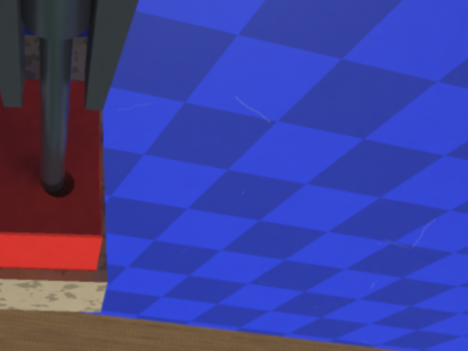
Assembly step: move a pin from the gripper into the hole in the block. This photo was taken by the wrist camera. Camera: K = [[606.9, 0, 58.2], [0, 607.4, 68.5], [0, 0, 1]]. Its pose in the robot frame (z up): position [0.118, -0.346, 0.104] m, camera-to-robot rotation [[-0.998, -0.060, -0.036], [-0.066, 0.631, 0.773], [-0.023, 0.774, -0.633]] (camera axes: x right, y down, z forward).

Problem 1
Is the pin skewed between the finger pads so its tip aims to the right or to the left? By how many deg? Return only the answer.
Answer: 0 degrees

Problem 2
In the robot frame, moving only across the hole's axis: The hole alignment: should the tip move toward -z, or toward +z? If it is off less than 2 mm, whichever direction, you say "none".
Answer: none

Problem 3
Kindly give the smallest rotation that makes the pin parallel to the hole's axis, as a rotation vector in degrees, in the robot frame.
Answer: [0, 0, 0]

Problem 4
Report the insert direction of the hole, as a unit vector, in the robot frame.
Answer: [-0.04, 1.00, 0.00]

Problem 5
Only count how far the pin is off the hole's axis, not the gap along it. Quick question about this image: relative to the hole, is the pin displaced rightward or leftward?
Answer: It's displaced leftward.

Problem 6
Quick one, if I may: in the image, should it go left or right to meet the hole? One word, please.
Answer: right

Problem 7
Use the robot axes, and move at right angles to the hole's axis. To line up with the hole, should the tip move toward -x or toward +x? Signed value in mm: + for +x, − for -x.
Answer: -1.4
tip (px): x=52, y=180
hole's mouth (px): x=58, y=183
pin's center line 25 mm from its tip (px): x=54, y=113
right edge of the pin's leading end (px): x=64, y=181
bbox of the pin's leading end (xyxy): [39, 170, 64, 191]
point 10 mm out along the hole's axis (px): x=59, y=158
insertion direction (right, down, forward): [-0.02, 0.63, 0.77]
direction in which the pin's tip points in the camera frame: [-0.02, 0.63, 0.77]

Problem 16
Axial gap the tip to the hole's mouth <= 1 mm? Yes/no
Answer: yes
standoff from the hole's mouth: 0.2 mm
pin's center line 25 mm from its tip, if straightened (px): x=54, y=113
